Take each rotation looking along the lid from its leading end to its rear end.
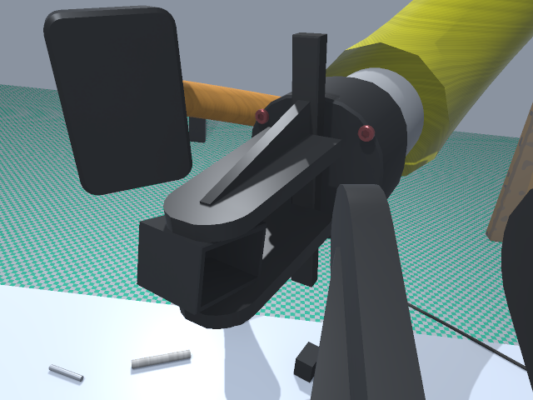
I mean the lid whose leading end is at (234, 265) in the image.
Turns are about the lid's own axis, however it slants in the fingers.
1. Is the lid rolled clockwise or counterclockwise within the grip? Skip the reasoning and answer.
Clockwise

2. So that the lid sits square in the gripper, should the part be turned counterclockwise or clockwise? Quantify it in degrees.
15 deg counterclockwise
